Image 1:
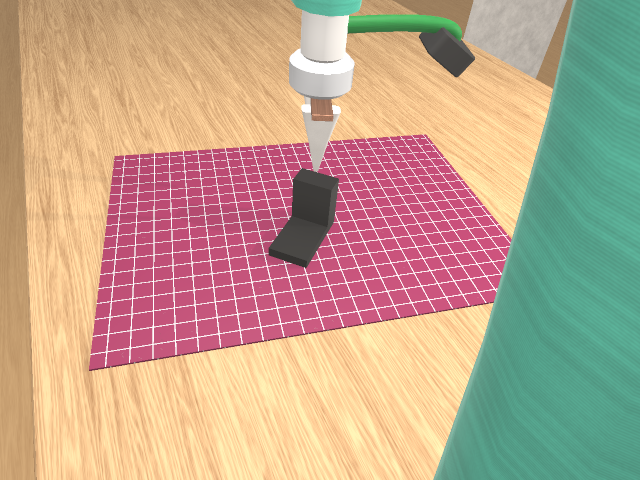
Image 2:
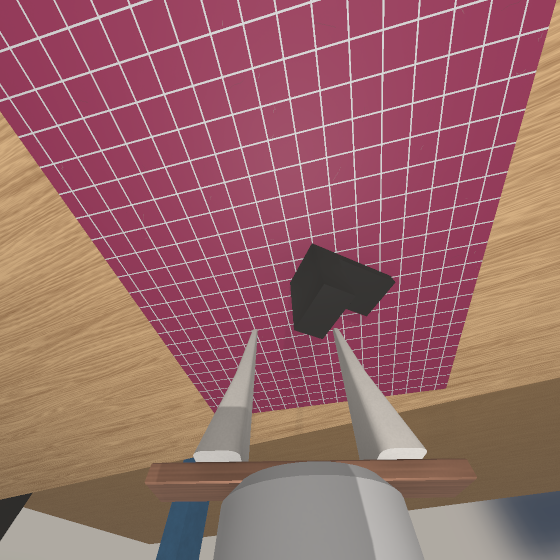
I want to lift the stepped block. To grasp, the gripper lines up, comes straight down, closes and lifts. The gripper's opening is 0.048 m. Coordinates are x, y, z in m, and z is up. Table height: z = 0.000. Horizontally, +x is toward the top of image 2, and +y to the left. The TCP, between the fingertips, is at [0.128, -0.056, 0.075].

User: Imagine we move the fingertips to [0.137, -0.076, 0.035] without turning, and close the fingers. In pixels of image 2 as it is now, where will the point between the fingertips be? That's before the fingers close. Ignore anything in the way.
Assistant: [319, 283]

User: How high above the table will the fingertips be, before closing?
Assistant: 0.035 m

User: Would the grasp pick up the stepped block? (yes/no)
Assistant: yes
